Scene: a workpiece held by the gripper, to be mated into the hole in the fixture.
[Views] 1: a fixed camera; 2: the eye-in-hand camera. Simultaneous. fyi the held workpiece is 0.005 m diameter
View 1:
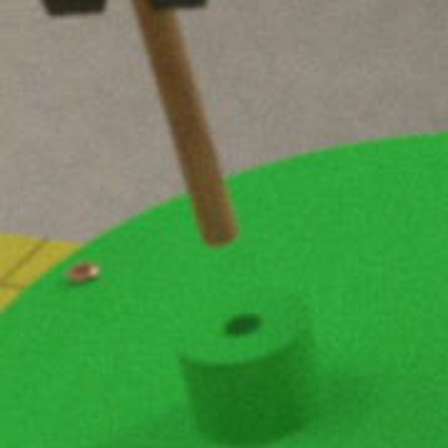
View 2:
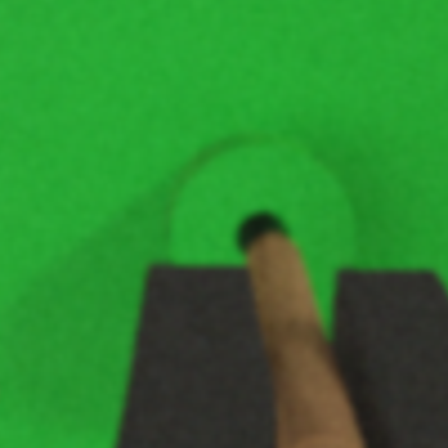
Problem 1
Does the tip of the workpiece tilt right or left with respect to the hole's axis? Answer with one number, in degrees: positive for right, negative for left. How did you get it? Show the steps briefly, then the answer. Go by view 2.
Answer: Tip at (273, 261)
50 mm back along its center line: (303, 388)
If it were straight, that would be at (332, 388)
The difference has a component of 28.8 px left
At about 15.3 px/mm, that's 28.8 / 15.3 = 1.9 mm
Its rear end leans asin(1.9 / 50) = 2° that way, so its tip points right
Final answer: 2

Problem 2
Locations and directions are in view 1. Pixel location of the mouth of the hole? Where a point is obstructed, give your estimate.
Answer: (241, 324)

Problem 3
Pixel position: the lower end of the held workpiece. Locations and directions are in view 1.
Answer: (221, 238)

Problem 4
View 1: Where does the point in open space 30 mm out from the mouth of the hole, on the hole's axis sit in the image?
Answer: (195, 136)

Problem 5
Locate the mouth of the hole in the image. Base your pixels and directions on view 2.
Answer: (262, 238)

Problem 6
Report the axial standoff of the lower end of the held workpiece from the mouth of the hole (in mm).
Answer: 14.0 mm

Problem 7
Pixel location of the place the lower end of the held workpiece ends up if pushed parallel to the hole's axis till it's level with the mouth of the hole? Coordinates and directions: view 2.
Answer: (263, 238)

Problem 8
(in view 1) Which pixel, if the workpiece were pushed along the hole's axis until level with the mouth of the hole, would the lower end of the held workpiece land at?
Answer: (242, 324)
